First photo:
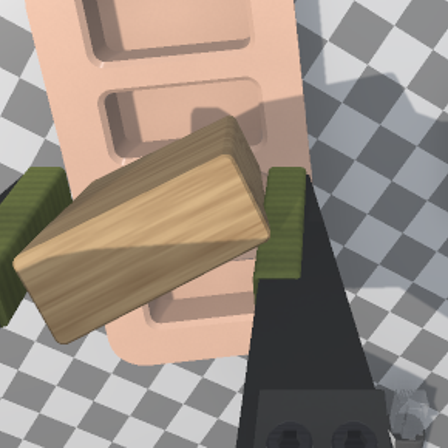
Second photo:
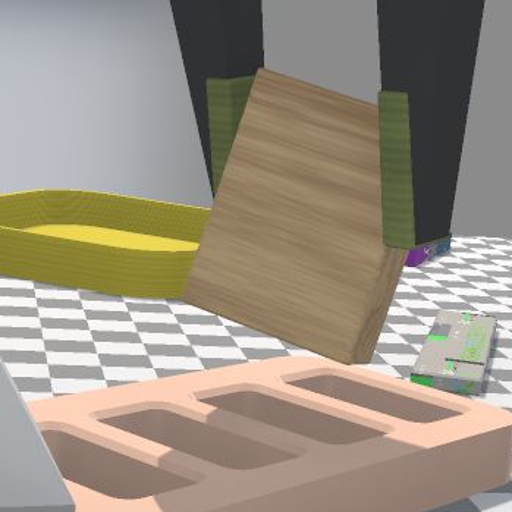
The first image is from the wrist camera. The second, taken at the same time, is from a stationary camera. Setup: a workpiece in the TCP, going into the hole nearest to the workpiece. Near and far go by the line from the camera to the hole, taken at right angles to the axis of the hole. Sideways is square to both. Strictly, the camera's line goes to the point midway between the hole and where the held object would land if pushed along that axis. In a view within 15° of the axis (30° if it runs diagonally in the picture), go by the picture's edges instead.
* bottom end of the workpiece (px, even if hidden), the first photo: (177, 177)
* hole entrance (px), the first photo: (184, 121)
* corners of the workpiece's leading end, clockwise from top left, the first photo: (91, 183), (232, 115), (259, 171), (121, 240)
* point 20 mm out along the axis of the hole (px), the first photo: (170, 150)
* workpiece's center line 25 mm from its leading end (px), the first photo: (165, 203)
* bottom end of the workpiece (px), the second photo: (275, 333)
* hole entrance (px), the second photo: (290, 412)
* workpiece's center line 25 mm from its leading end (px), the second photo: (312, 226)
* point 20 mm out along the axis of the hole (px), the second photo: (298, 326)
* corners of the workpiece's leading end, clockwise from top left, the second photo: (180, 301), (210, 303), (368, 364), (345, 365)
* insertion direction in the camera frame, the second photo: [-0.10, 0.97, 0.22]
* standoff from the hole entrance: 19.5 mm
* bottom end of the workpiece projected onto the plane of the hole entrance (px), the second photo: (267, 417)
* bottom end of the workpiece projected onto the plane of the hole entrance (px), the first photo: (189, 146)
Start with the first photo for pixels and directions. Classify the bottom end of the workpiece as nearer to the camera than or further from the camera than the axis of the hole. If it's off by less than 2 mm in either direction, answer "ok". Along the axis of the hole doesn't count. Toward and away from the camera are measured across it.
further
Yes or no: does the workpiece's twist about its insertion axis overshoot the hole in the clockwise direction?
No
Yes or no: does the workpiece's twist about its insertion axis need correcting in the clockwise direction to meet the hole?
Yes
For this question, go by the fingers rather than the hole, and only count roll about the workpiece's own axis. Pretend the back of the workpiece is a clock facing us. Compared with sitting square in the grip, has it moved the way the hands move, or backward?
It has moved backward, 25°.
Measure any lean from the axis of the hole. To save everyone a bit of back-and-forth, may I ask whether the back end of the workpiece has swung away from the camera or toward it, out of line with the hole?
Toward
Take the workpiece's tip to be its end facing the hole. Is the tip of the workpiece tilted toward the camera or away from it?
away
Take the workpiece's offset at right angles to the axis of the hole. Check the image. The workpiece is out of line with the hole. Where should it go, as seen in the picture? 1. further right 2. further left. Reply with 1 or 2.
2
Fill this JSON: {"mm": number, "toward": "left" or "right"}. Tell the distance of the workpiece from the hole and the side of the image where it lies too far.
{"mm": 4.2, "toward": "right"}
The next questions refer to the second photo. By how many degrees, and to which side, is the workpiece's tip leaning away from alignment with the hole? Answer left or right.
14 degrees, left
